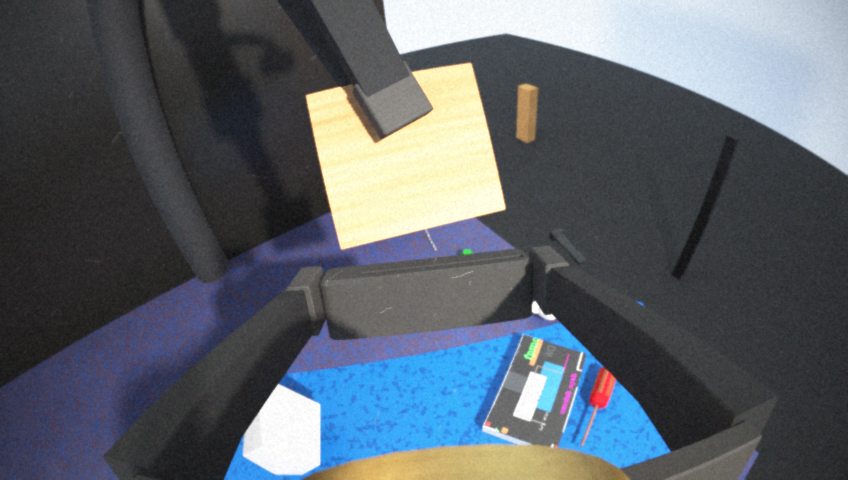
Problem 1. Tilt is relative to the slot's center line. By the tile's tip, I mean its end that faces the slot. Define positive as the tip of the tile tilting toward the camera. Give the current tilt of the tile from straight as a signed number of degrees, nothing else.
6

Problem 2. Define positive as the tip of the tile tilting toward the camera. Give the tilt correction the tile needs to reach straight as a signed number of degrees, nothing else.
-6

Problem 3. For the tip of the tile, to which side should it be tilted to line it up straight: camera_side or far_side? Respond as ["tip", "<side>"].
["tip", "far_side"]

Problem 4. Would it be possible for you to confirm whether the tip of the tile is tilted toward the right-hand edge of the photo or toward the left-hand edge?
It is tilted toward the right-hand edge.

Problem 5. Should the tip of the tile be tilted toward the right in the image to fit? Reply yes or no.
no

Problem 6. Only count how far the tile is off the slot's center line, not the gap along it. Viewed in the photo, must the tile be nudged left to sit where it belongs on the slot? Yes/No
No

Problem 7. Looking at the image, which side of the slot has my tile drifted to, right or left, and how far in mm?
Left, 6.0 mm

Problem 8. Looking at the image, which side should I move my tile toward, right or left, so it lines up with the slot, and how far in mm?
Right, 6.0 mm
